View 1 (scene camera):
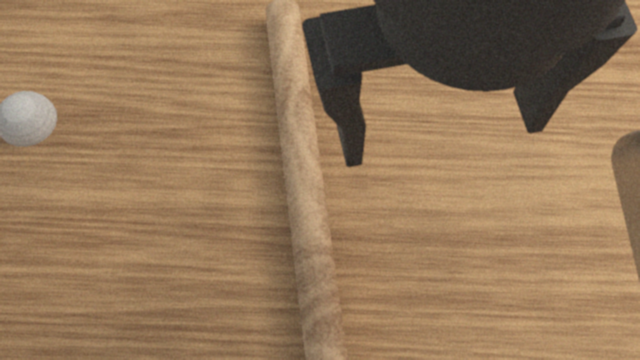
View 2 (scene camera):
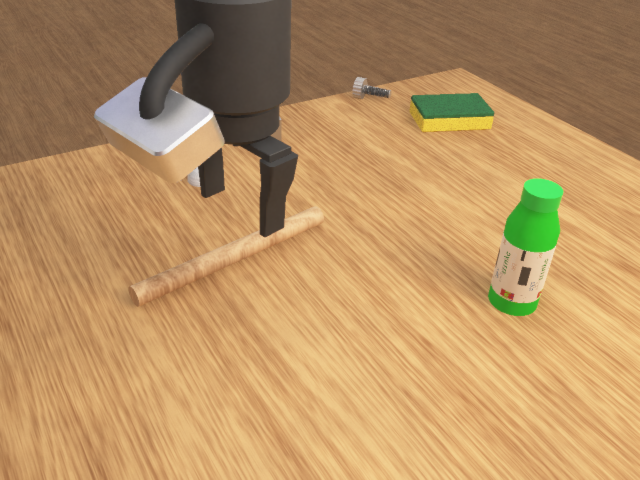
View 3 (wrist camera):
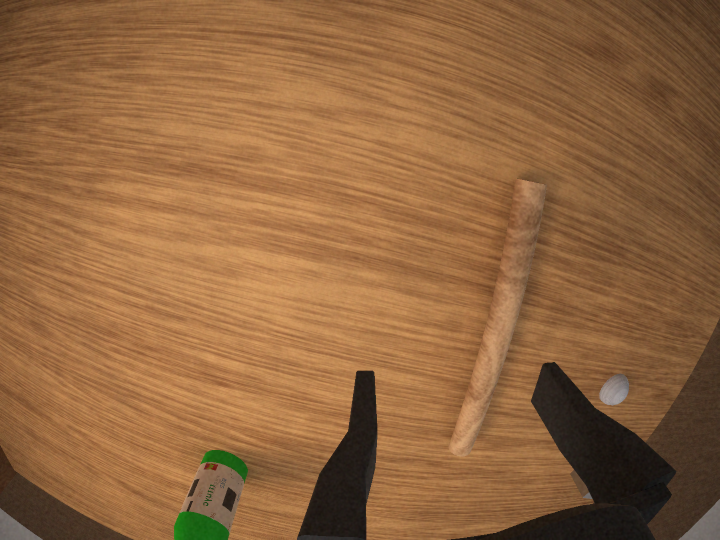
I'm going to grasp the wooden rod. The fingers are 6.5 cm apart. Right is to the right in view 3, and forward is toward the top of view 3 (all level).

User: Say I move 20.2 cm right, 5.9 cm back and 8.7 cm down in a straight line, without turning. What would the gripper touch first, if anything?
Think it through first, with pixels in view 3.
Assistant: Path of the gripper's tip: (460, 389) to (642, 354)
Height above the table: 9.3 cm to 0.6 cm
Nothing is in the way.
Answer: Nothing
